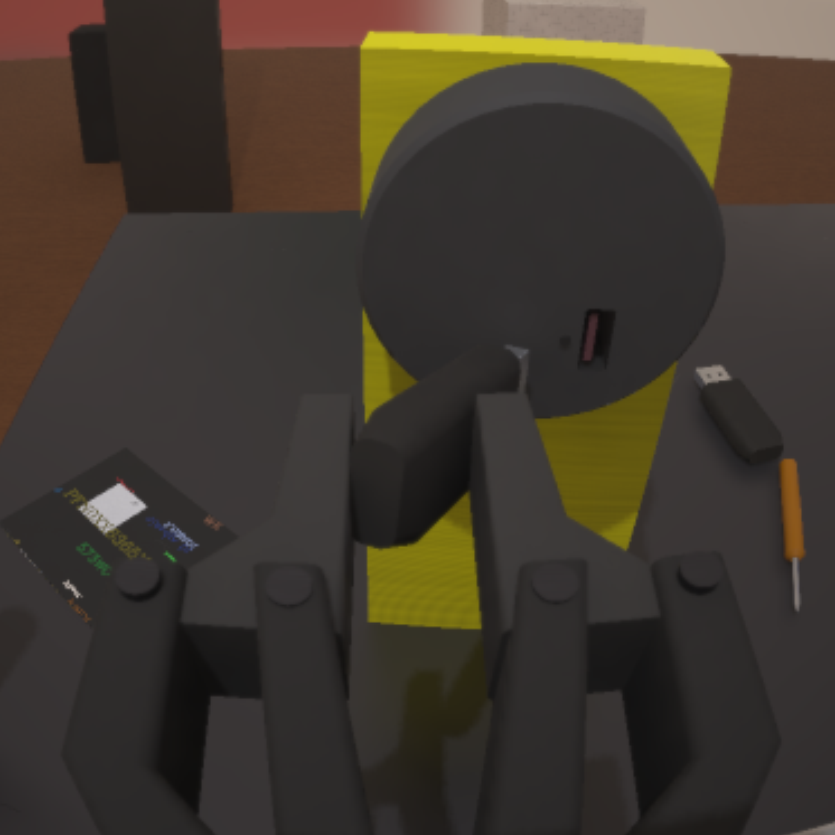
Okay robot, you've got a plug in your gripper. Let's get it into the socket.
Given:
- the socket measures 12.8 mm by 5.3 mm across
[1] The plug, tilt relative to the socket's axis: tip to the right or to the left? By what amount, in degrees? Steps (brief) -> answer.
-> Tip at (513, 380)
50 mm back along its center line: (377, 491)
If it were straight, that would be at (520, 624)
The difference has a component of 119.9 px to the left
At about 8.45 px/mm, that's 119.9 / 8.45 = 14.2 mm
Its rear end leans asin(14.2 / 50) = 16° that way, so its tip points to the right
Final answer: 16 degrees right
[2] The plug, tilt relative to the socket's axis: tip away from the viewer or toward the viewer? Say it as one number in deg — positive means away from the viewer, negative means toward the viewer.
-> 24
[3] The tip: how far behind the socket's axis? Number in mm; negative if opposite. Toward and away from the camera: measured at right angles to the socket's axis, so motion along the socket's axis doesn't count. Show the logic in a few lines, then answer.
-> Tip at (513, 380), socket at (596, 341)
Gap along the axis ≈ 4.4 mm
Pushed straight in, it lands at (512, 365)
Its miss has a component of 13.1 px away from the viewer
Scale that way ≈ 4.69 px/mm
Offset = 13.1 / 4.69 = 2.8 mm
Final answer: 2.8
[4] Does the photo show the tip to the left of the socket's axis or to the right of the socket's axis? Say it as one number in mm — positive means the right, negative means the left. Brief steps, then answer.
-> Tip at (513, 380), socket at (596, 341)
Gap along the axis ≈ 4.4 mm
Pushed straight in, it lands at (512, 365)
Its miss has a component of 86.2 px to the left
Scale that way ≈ 5.79 px/mm
Offset = 86.2 / 5.79 = 14.9 mm
Final answer: -14.9
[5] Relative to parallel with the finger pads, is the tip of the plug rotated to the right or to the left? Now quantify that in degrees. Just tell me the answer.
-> 26 degrees right
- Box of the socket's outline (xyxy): [576, 308, 616, 371]
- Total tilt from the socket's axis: 29 degrees
